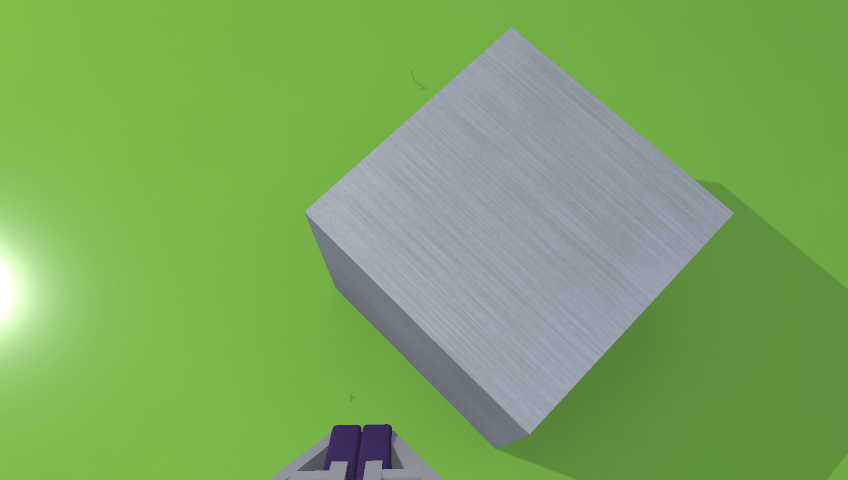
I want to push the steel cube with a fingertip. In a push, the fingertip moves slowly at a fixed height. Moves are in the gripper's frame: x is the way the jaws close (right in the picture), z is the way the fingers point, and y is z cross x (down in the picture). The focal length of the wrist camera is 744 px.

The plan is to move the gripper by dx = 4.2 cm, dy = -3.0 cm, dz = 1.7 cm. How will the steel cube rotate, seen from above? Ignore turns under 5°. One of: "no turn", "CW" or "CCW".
CCW

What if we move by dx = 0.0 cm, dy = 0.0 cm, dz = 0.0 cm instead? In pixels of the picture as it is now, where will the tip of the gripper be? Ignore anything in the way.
(365, 461)

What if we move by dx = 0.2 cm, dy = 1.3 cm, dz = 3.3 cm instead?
(379, 440)

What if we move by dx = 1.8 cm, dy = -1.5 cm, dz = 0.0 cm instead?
(459, 382)

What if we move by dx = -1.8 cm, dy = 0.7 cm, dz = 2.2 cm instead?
(290, 443)

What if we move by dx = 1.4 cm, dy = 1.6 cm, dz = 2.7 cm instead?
(430, 464)
